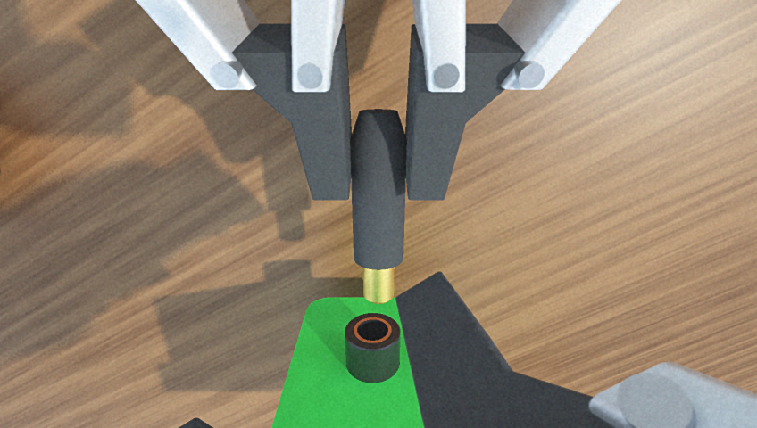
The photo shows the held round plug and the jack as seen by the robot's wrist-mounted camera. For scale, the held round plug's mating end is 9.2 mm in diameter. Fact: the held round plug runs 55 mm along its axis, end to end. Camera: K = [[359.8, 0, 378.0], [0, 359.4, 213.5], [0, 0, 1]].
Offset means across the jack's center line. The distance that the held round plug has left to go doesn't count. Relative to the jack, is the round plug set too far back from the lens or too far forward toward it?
Too far back from the lens, 2 mm.
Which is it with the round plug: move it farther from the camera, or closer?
Move it closer to the camera, 2 mm.
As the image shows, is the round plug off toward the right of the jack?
Yes
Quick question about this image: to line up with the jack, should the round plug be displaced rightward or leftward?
It should be displaced leftward.
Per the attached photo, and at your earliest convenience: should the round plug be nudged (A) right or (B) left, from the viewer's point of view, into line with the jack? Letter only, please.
B
